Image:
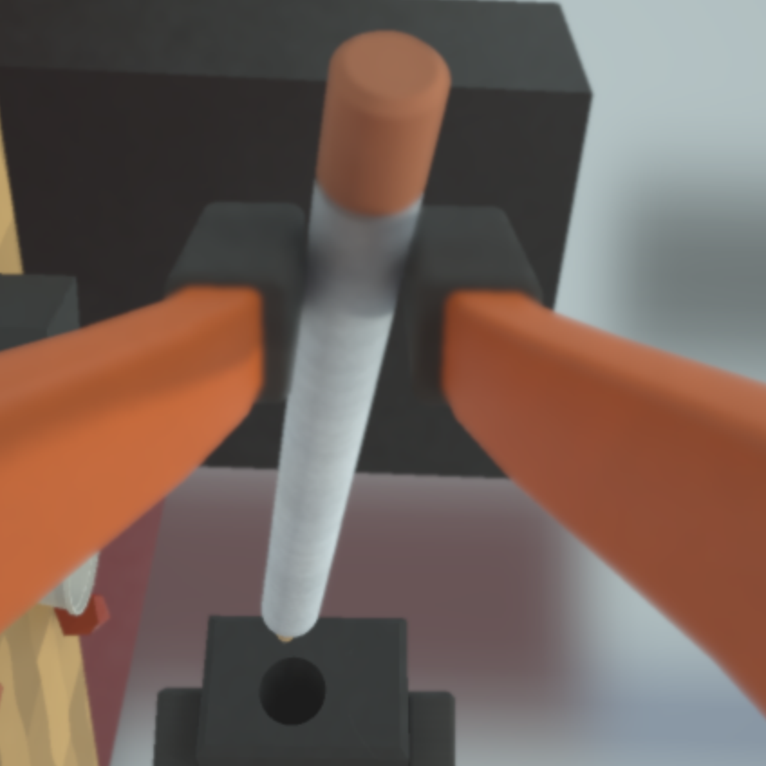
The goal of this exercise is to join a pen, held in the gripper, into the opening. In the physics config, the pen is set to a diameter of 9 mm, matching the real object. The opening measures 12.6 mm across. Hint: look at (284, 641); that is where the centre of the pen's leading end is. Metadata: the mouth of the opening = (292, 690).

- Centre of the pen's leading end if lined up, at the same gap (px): (287, 642)
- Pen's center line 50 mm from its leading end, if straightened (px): (269, 514)
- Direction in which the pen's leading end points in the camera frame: [-0.11, 0.59, 0.80]
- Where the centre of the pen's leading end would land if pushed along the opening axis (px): (289, 689)
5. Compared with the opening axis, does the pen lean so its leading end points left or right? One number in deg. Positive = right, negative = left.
-5
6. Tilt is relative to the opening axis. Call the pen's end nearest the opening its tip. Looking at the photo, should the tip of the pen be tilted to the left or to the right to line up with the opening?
To the right.
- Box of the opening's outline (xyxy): [259, 657, 325, 725]
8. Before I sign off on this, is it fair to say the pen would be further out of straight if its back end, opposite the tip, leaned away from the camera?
No
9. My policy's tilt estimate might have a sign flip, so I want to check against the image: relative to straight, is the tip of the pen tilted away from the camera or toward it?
The tip is tilted away from the camera.
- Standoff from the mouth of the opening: 26.6 mm
